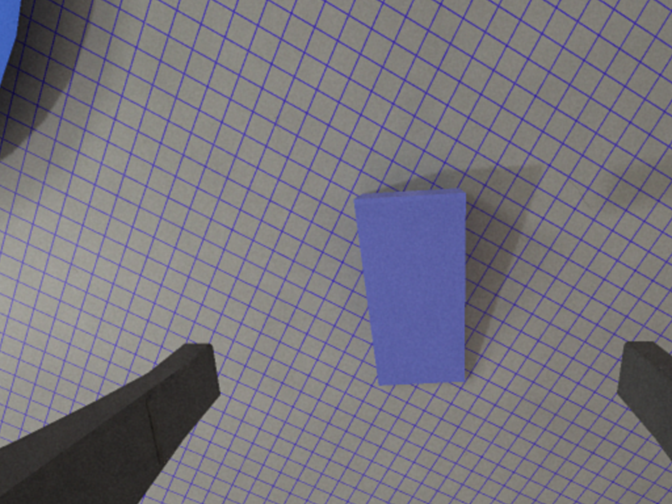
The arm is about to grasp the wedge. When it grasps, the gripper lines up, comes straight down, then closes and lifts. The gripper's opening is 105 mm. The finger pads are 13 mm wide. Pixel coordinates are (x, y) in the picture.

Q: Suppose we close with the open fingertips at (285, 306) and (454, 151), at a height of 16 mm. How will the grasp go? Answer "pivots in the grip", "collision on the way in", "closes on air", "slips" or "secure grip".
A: slips
